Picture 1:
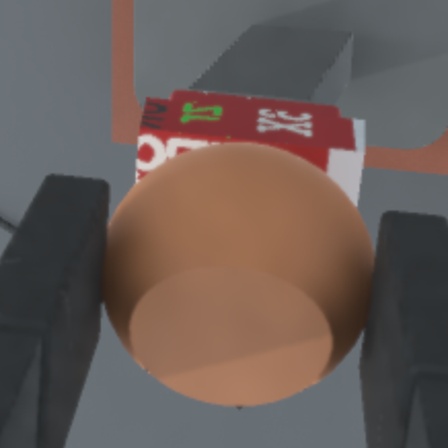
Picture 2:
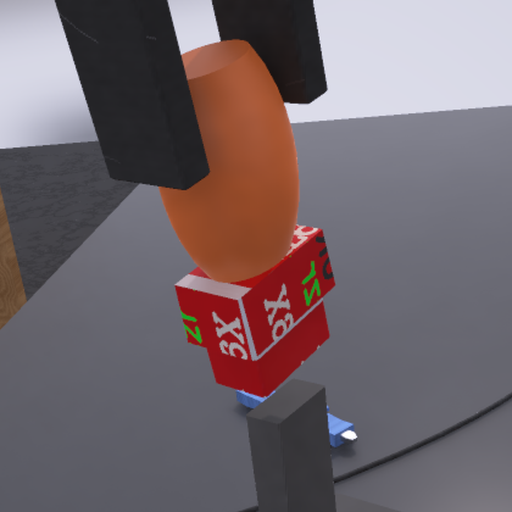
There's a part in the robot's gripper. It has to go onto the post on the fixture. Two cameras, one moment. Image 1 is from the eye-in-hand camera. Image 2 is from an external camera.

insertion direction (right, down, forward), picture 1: [0.25, -0.34, 0.91]
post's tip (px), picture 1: [245, 123]
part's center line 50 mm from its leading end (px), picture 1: [238, 265]
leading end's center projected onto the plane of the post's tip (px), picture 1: [267, 122]
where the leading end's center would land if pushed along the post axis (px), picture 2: [279, 407]
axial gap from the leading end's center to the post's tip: 12.6 mm
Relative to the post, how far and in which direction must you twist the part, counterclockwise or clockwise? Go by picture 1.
Twist it 4° counterclockwise.
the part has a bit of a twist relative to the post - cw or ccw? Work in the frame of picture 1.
cw
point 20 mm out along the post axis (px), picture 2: [277, 324]
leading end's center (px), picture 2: [273, 359]
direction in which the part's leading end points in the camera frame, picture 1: [0.08, -0.34, 0.94]
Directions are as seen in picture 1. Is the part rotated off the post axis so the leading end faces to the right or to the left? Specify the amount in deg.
left, 10°
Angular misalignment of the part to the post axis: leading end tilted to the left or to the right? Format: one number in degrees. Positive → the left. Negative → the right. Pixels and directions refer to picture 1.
10
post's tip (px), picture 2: [286, 400]
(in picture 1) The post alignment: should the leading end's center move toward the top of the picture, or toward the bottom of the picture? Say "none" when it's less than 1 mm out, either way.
none
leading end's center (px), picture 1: [251, 144]
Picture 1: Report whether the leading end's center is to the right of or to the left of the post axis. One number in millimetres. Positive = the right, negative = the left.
3.5
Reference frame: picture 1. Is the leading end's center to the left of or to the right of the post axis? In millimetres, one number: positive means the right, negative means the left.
3.5
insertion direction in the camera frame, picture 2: [0.12, 0.89, 0.44]
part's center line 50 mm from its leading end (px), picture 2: [226, 159]
